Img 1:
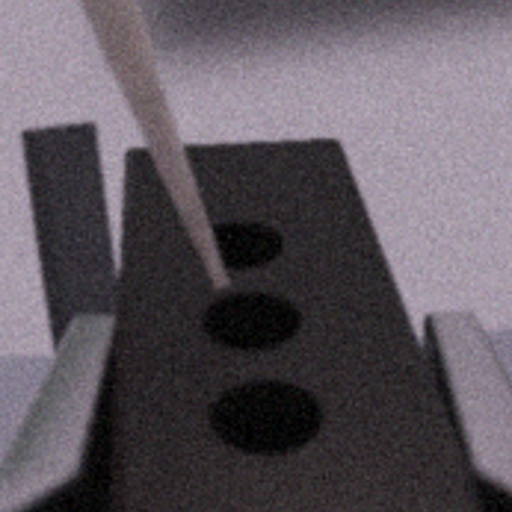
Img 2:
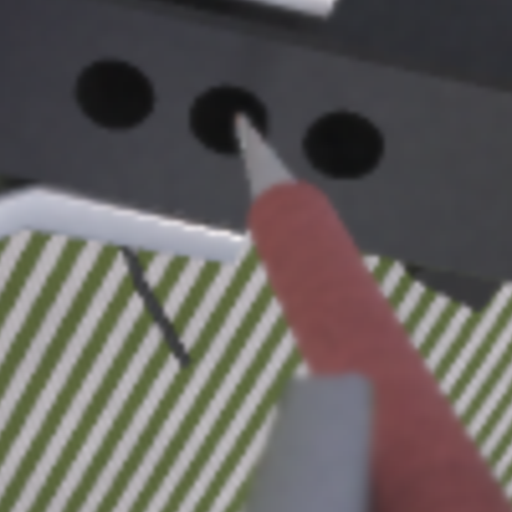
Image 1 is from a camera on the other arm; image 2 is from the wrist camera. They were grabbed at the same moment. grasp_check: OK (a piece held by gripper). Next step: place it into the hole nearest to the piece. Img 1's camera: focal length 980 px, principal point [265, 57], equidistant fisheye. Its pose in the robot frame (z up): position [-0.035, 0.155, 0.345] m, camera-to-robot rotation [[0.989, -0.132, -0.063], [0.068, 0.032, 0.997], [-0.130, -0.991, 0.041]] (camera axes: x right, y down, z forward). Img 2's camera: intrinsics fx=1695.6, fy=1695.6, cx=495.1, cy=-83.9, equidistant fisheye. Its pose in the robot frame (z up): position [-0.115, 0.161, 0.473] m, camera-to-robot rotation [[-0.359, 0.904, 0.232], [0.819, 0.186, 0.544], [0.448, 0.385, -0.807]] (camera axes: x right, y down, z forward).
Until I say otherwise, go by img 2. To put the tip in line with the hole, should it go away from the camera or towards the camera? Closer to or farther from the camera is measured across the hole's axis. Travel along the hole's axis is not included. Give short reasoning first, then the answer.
Img 2: tip at [240, 119], hole at [229, 121]
Img 1: tip at [222, 285], hole at [251, 320]
Let g be the gap along the axis, d the offset away from img 2's camera, and s the offset to the right in img 2
s ≈ 1.1 mm
In img 2 it looks -0.4 mm out along the axis: 0.53 g + 0.85 d = -0.4
In img 1 it looks 3.0 mm out along the axis: 0.8 g + 0.06 d + 0.6 s = 3.0
Solving: g = 3.1 mm, d = -2.4 mm
Answer: away

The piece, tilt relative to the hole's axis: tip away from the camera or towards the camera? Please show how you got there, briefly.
Tip at [240, 119]
50 mm back along its center line: [324, 287]
If it were straight, that would be at [180, 442]
The difference has a component of 152.5 px towards the camera
At about 9.85 px/mm, that's 152.5 / 9.85 = 15.5 mm
Its rear end leans asin(15.5 / 50) = 18° that way, so its tip points away from the camera
Answer: away

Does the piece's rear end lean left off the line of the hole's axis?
no
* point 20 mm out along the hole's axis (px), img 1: [249, 110]
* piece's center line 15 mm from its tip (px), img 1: [158, 128]
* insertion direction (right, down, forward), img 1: [0.00, 0.93, 0.36]
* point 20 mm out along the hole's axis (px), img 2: [207, 228]
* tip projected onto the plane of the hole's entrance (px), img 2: [242, 104]
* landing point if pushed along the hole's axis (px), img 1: [223, 314]

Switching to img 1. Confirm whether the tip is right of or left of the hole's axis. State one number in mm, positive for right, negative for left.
-2.4
